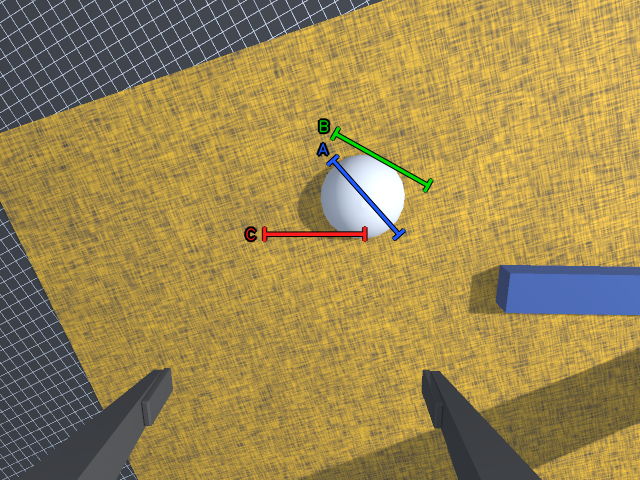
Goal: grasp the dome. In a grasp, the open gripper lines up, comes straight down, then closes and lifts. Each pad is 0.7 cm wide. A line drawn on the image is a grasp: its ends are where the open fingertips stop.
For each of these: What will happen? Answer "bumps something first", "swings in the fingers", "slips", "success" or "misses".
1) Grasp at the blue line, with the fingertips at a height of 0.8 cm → success
